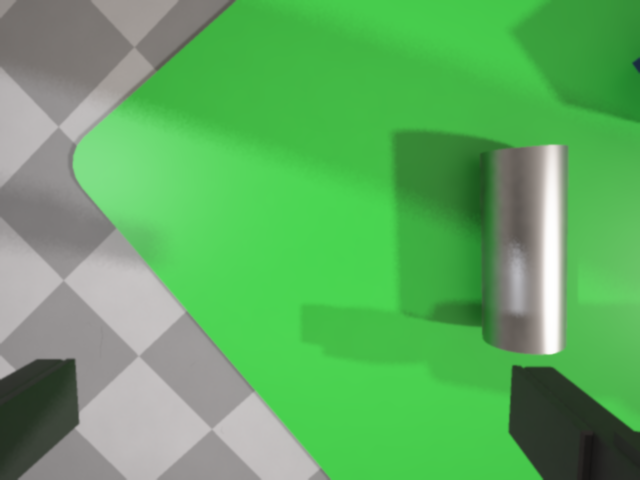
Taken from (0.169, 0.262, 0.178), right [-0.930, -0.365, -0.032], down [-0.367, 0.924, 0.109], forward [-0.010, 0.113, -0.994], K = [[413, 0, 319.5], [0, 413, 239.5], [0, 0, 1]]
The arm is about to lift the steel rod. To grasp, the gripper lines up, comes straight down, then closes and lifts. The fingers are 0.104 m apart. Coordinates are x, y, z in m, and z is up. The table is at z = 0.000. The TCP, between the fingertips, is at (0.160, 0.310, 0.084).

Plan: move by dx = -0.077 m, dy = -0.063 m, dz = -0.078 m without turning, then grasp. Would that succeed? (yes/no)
yes
